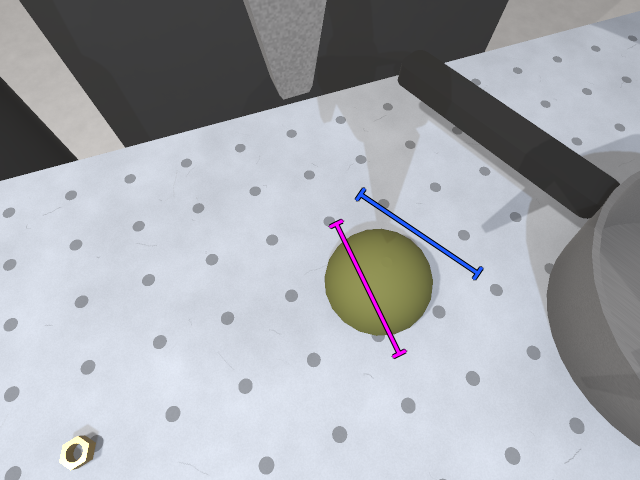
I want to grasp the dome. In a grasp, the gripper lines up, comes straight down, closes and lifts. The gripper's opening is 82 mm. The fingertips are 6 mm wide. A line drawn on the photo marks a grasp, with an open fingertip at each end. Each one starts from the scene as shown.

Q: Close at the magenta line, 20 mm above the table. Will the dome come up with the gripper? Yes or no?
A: No

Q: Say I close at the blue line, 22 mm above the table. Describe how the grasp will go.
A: The fingers miss it, and close on air.
